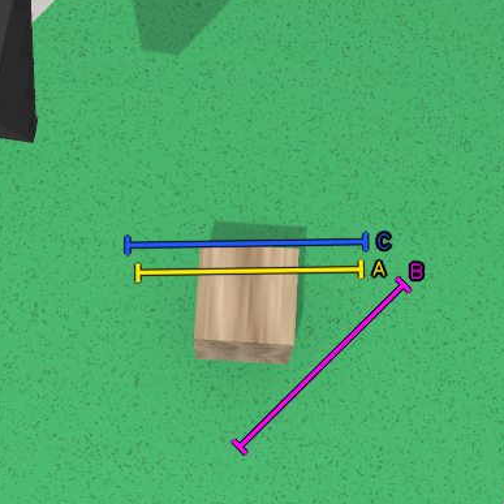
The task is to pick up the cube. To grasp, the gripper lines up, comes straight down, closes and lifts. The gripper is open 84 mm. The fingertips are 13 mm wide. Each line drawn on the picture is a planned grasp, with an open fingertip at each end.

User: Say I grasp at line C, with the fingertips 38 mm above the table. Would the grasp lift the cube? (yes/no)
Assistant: no
